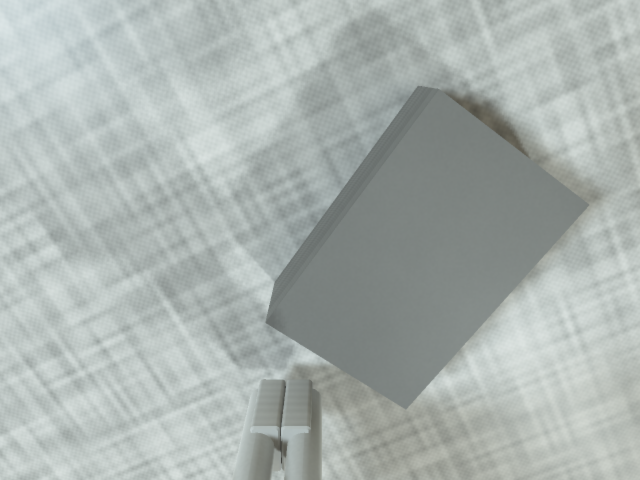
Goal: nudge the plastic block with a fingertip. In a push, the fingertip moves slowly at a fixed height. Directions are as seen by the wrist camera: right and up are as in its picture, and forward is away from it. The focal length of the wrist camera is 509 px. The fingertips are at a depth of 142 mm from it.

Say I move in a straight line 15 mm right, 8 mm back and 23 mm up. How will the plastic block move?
It slides along with almost no turn.
